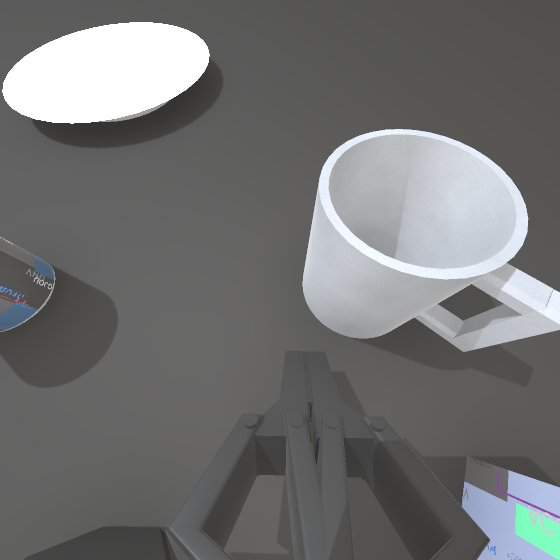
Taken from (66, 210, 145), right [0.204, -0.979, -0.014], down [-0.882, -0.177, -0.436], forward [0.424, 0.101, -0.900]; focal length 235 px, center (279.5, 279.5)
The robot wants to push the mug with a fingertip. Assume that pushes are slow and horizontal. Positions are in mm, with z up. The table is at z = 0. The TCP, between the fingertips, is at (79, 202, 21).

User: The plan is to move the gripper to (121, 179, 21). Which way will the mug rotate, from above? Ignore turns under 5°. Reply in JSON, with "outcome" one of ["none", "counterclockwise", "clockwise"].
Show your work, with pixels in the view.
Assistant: The push goes from (304, 368) to (357, 298).
In the view, it goes mostly up.
The center of mass is at (383, 264). Projected to the push's height, it's at (374, 277).
The push's line passes through the center of mass.
Pushing up, through the center of mass, slides it with almost no turn.
Answer: {"outcome": "none"}

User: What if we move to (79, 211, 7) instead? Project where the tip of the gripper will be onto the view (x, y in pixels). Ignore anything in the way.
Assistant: (286, 367)
